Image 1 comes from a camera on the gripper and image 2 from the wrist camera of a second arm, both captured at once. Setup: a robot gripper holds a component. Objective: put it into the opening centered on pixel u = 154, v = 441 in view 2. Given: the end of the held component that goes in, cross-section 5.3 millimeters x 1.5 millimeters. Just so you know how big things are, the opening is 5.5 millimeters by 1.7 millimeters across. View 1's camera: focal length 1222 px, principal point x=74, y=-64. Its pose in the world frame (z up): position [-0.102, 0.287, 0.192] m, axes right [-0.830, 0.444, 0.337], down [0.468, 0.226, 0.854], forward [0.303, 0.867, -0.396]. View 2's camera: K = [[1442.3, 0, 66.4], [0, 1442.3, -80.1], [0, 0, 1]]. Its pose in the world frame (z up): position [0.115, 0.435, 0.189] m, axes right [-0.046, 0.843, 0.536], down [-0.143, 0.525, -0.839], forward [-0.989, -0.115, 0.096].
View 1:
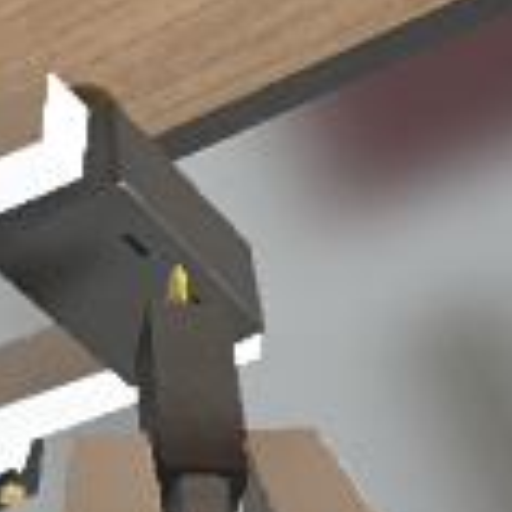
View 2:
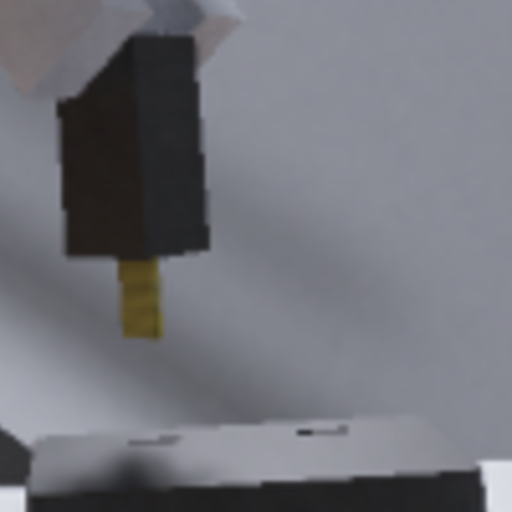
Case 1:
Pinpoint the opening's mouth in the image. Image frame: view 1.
x=136, y=245

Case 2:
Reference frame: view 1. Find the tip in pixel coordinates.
x=174, y=278

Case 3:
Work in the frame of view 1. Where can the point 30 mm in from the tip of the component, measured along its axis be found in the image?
x=196, y=485

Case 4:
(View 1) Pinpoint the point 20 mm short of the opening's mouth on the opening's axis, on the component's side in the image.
x=144, y=363

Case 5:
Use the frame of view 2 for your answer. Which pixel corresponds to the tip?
x=143, y=337

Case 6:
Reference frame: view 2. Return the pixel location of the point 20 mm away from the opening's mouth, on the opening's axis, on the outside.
x=141, y=237

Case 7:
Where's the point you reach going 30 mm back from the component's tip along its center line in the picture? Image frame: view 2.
x=125, y=52

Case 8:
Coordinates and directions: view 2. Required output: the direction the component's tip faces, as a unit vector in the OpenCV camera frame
[0.06, 0.99, -0.15]

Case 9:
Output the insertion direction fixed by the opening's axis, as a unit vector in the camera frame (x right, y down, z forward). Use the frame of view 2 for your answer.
[0.06, 0.99, -0.15]

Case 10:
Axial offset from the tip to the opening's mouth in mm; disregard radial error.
9.3 mm

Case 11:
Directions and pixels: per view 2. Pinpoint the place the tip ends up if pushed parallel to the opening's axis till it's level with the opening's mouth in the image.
x=148, y=429

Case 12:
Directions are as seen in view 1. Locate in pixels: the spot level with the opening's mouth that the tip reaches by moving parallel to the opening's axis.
x=169, y=226

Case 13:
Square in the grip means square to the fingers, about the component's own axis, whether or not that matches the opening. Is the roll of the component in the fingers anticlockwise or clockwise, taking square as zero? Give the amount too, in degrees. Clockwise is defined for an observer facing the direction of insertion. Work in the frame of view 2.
Unclear from this view: probably between 25° clockwise and 5° anticlockwise. I'd look again from closer, or from another side.

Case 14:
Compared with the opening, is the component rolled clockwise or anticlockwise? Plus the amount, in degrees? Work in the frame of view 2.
Can't tell exactly from this view: somewhere between 50° clockwise and 20° clockwise. I'd look again from closer, or from another side.

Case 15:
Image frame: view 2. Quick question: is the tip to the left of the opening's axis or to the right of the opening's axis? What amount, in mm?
left, 0.5 mm

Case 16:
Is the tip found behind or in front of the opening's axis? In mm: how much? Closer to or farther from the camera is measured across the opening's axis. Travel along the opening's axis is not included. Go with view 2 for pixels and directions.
behind, 5.9 mm

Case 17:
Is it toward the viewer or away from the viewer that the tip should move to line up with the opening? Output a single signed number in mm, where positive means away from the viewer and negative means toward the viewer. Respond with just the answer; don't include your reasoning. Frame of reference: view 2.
-5.9

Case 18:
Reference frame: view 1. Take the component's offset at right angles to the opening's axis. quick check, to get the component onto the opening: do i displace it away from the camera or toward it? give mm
away from the camera, 3.3 mm

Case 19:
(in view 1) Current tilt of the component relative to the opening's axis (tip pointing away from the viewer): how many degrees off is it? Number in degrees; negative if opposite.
0
